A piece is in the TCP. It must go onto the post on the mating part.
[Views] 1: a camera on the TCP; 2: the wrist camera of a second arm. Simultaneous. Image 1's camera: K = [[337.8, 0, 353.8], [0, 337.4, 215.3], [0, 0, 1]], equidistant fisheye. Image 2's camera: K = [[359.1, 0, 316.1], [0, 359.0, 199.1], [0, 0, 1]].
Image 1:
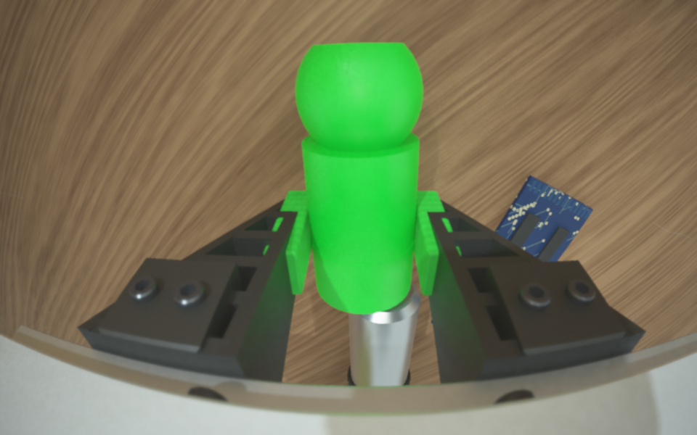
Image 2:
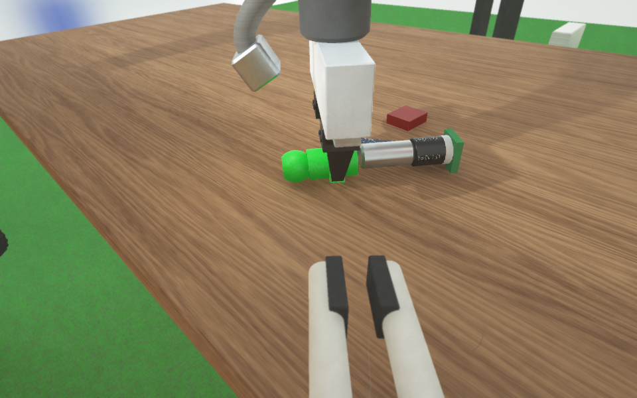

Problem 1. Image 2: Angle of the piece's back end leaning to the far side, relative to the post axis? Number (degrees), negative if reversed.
0
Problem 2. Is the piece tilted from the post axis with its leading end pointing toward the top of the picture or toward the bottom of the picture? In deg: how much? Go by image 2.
up, 2 degrees
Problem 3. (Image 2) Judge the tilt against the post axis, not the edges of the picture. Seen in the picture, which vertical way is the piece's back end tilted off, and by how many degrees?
Down, 2°
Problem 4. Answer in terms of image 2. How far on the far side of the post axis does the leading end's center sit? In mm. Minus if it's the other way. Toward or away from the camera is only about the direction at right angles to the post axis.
-5
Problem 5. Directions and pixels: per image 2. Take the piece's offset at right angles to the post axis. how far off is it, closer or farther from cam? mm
closer, 5 mm
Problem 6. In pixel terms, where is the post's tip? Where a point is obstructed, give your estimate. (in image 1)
(384, 290)
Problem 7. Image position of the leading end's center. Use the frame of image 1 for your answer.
(363, 281)
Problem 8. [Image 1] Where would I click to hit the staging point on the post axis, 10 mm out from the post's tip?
(386, 262)
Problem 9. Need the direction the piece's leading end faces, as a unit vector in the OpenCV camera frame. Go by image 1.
[0.03, 0.87, 0.49]
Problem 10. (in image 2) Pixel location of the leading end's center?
(355, 159)
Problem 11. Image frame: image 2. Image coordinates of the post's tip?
(359, 156)
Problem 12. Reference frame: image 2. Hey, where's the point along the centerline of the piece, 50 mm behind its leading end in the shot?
(292, 166)
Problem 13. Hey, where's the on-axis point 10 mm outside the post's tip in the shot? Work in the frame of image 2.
(347, 157)
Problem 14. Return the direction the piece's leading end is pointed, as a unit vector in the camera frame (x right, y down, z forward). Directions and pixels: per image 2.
[0.99, -0.12, 0.05]
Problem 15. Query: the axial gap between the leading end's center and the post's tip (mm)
5 mm
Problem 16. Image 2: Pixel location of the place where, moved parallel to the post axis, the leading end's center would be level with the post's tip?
(361, 159)
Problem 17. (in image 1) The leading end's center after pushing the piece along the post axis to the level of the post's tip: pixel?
(363, 293)
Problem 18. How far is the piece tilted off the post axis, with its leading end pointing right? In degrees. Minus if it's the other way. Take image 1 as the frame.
1
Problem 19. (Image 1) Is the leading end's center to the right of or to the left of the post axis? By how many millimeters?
left, 6 mm
